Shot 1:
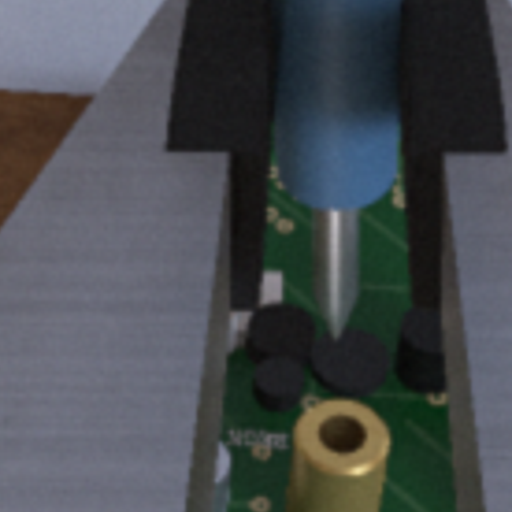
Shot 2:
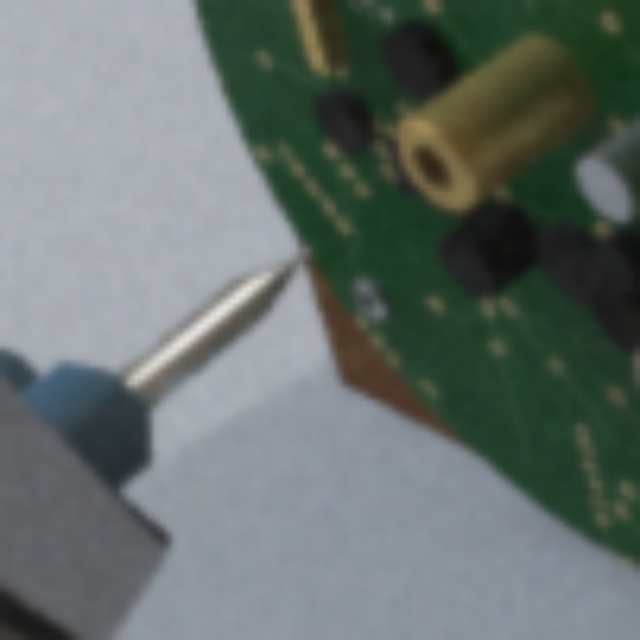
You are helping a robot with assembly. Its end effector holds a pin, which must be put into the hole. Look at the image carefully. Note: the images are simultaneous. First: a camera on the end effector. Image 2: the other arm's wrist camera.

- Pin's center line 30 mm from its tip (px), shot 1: (336, 82)

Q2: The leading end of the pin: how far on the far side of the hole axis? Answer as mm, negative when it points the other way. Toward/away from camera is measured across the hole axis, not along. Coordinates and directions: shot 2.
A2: -2.7

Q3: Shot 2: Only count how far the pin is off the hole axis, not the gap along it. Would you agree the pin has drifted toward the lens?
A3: Yes
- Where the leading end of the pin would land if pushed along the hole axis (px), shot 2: (444, 156)
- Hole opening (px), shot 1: (342, 434)
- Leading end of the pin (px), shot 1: (335, 336)
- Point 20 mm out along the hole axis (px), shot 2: (244, 301)

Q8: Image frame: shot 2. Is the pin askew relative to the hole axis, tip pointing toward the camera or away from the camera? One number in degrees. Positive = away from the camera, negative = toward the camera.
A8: 4

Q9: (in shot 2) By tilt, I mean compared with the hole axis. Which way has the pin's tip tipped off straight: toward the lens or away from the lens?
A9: Away from the lens, by 4°.
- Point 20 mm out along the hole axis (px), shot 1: (362, 286)
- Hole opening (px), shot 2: (433, 168)
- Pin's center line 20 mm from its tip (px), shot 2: (109, 410)
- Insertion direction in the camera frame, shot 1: [-0.08, 0.76, 0.64]
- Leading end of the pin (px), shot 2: (298, 259)
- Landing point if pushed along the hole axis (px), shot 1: (321, 450)

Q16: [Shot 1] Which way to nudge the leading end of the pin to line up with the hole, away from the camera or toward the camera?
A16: Away
